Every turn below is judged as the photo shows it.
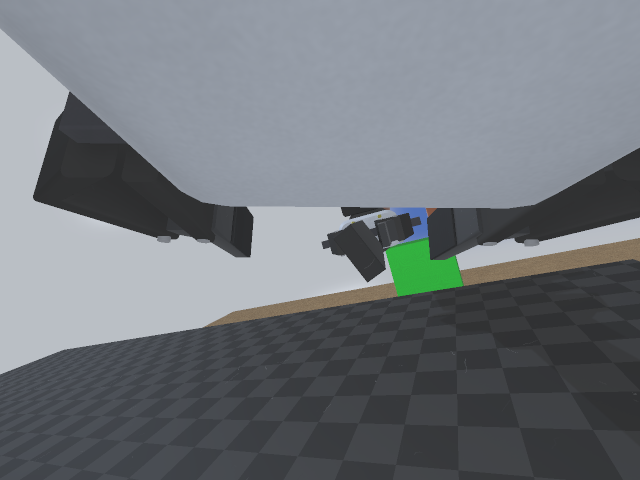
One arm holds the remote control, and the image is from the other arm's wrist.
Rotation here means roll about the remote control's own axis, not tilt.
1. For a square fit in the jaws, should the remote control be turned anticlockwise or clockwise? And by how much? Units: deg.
clockwise, 23.6 degrees
